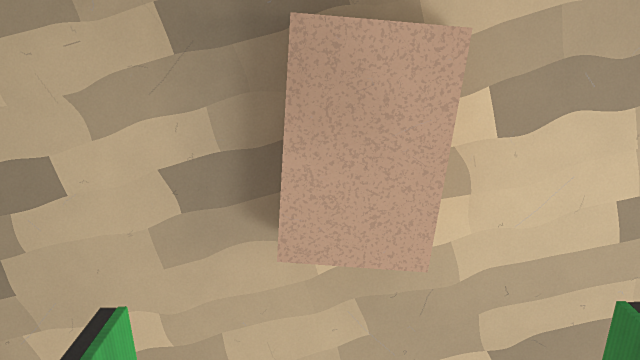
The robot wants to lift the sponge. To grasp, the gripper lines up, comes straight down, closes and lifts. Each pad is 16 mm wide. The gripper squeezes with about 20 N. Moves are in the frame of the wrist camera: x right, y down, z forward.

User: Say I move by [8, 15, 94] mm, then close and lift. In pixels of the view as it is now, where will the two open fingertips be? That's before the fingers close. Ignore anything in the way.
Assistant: [243, 295] and [482, 292]

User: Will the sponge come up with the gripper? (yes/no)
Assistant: no

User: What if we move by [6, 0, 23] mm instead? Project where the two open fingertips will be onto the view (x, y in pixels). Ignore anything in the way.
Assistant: [192, 306] and [576, 302]

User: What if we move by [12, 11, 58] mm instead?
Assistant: [237, 309] and [533, 305]
